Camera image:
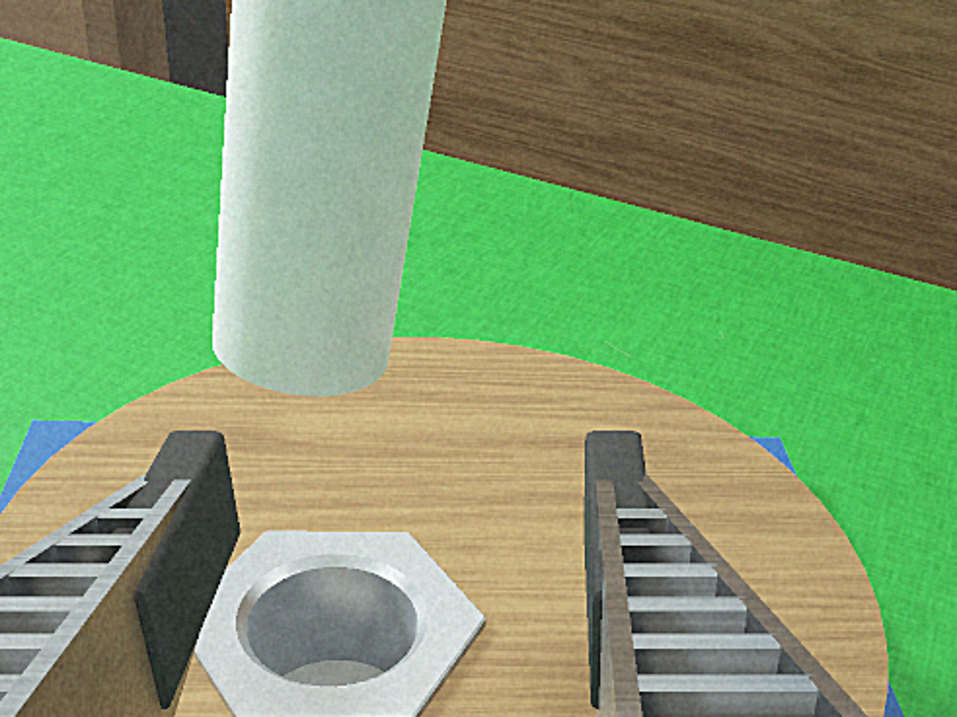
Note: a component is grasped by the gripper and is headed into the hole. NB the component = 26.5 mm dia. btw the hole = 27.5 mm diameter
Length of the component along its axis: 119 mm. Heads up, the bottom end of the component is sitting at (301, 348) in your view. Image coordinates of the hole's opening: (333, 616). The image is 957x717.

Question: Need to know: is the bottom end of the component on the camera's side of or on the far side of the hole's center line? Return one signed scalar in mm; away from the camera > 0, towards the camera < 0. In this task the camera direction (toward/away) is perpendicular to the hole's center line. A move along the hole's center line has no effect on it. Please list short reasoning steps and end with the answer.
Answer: Tip at (301, 348), hole at (333, 616)
Gap along the axis ≈ 38.9 mm
Pushed straight in, it lands at (308, 540)
Its miss has a component of 76.9 px away from the camera
Scale that way ≈ 4.03 px/mm
Offset = 76.9 / 4.03 = 19.1 mm
Answer: 19.1

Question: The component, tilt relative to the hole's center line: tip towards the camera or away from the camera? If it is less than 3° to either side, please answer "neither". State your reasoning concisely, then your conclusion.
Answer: Tip at (301, 348)
30 mm back along its center line: (322, 162)
If it were straight, that would be at (295, 160)
The difference has a component of 1.0 px away from the camera
At about 2.91 px/mm, that's 1.0 / 2.91 = 0.3 mm
Its tail end leans asin(0.3 / 30) = 1° that way, so its tip points towards the camera
Answer: neither

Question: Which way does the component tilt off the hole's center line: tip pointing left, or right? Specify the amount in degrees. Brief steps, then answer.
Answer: Tip at (301, 348)
30 mm back along its center line: (322, 162)
If it were straight, that would be at (295, 160)
The difference has a component of 26.8 px right
At about 7.41 px/mm, that's 26.8 / 7.41 = 3.6 mm
Its tail end leans asin(3.6 / 30) = 7° that way, so its tip points left
Answer: 7° left

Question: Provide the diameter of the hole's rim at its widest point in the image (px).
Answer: 172

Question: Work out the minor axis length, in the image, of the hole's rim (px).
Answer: 119

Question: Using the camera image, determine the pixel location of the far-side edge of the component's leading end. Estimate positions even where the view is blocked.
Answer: (301, 306)

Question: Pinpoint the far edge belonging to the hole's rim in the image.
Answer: (331, 560)

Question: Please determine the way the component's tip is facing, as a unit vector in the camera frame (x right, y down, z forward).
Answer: [-0.22, 0.79, 0.57]

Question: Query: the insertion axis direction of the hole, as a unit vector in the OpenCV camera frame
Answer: [-0.10, 0.78, 0.61]

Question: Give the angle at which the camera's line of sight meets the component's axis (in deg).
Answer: 59

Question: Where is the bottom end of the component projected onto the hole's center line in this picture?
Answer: (330, 419)
